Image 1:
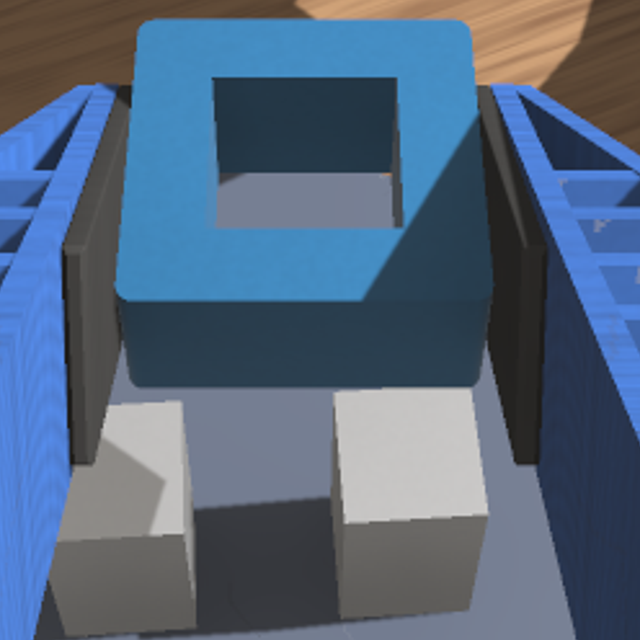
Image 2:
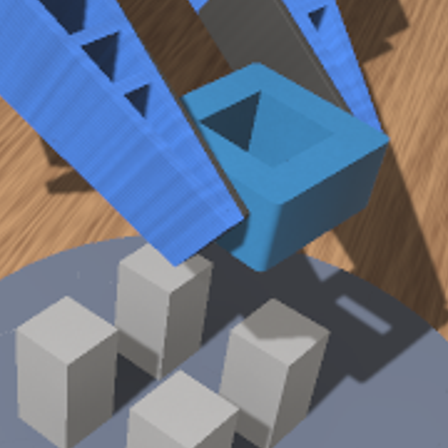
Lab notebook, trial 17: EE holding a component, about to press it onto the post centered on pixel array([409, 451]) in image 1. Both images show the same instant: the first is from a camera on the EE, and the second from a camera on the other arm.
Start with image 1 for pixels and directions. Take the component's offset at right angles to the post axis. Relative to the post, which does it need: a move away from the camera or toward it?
away
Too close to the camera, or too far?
Too close.
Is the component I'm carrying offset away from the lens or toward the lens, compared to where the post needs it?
It's offset toward the lens.
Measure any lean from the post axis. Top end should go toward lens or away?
toward
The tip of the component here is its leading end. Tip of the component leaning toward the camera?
Yes
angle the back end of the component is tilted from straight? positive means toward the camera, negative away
-2.8°
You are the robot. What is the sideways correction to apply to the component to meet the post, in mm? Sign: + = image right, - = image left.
+10 mm
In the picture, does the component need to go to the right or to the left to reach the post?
It needs to go to the right.
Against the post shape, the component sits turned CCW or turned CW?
CW
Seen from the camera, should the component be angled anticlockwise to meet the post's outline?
Yes
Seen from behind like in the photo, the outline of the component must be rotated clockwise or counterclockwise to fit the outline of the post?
counterclockwise
